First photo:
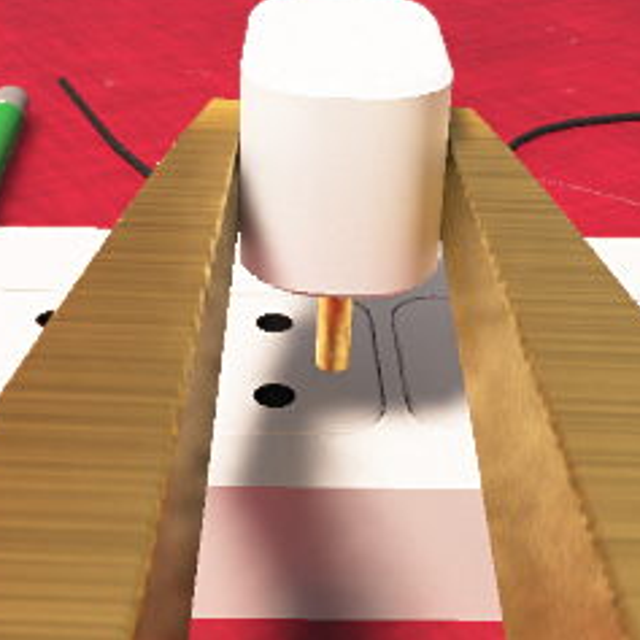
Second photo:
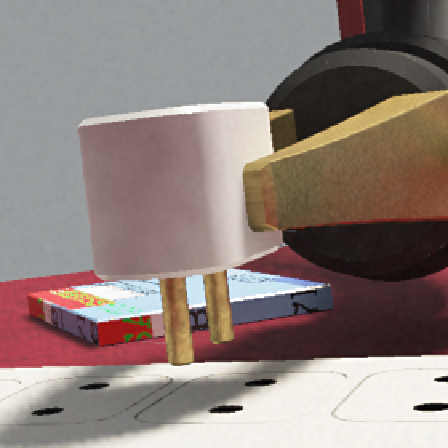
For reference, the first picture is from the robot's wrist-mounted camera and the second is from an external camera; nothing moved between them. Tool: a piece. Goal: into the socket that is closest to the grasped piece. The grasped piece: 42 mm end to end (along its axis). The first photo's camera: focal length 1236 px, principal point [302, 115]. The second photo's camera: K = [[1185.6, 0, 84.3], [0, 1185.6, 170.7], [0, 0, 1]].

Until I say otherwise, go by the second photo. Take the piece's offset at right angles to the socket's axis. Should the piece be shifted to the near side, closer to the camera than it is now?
Yes

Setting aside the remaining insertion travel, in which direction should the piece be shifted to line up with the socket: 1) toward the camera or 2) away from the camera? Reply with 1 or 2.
1

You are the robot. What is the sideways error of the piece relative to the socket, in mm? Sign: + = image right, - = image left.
-6.1 mm
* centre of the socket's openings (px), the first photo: [274, 357]
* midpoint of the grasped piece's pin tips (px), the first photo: [331, 328]
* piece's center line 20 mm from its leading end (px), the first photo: [338, 193]
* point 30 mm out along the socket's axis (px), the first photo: [279, 160]
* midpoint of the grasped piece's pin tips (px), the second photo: [203, 352]
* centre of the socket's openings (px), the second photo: [244, 395]
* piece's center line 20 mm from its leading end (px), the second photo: [189, 237]
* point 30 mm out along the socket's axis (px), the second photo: [223, 217]
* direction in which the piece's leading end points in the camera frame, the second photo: [0.11, 0.99, 0.01]
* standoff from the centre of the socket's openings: 6.8 mm
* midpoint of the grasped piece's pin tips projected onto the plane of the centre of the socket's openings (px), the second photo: [207, 391]
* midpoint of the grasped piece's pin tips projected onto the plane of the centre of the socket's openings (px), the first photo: [329, 371]
